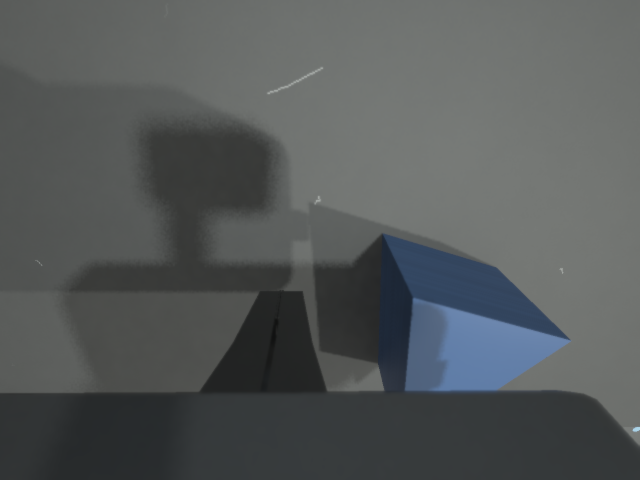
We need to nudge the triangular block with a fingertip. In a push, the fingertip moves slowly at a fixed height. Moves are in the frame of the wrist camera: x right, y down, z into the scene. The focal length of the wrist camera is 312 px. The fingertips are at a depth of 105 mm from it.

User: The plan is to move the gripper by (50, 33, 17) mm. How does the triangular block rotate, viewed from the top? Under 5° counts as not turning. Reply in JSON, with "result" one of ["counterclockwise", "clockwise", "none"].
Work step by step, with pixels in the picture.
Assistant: The push goes from (282, 302) to (414, 378).
In the picture, it goes mostly right.
The center of mass is at (434, 326).
The push's line passes below the center of mass.
Pushing right, below the center of mass, turns it counterclockwise.
Answer: {"result": "counterclockwise"}
